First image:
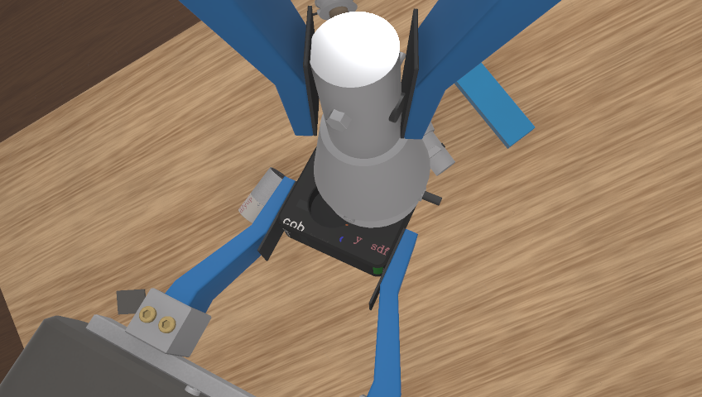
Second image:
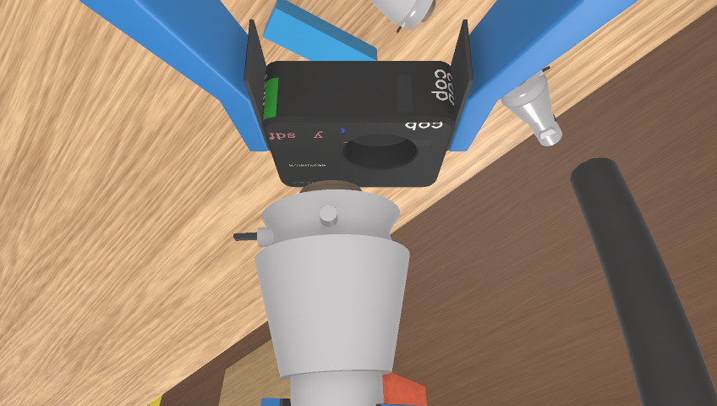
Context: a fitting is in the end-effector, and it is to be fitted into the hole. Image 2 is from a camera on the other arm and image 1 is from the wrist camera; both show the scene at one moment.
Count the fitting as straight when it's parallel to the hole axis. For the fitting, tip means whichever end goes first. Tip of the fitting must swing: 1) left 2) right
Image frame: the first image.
1

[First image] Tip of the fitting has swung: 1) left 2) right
2

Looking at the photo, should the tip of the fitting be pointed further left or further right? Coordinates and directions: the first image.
It should be pointed further left.

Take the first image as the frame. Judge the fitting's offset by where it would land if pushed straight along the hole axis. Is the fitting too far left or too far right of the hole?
right

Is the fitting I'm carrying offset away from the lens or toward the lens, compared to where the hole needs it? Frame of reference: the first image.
It's offset away from the lens.

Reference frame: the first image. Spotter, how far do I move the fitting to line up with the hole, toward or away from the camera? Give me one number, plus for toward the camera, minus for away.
+1.8 mm

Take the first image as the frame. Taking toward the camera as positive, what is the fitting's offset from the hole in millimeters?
-1.8 mm
